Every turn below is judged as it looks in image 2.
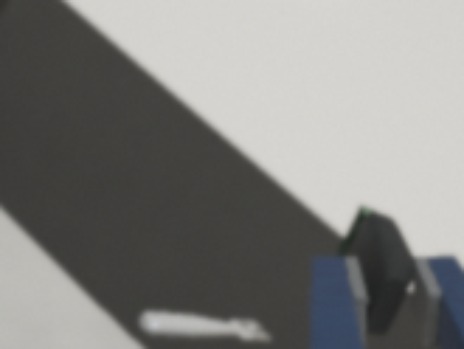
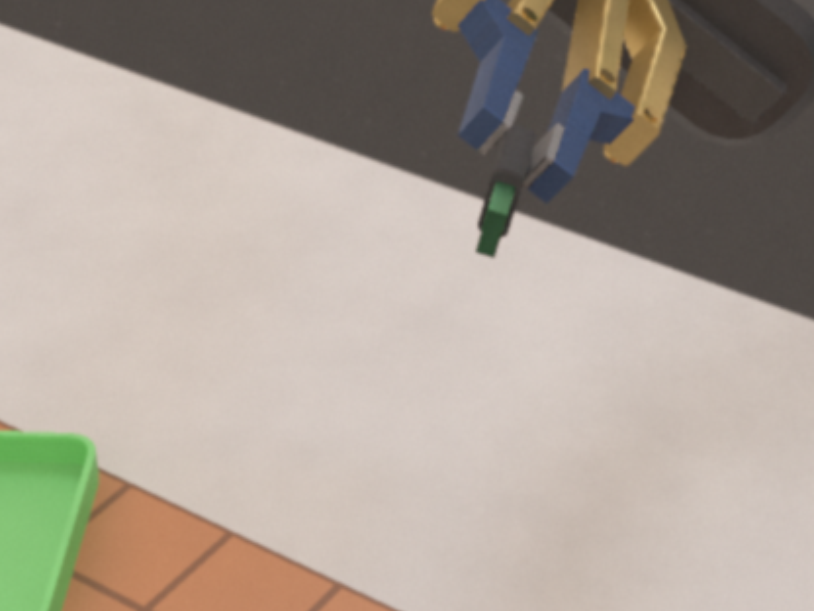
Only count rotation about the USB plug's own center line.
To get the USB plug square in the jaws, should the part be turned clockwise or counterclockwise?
Clockwise
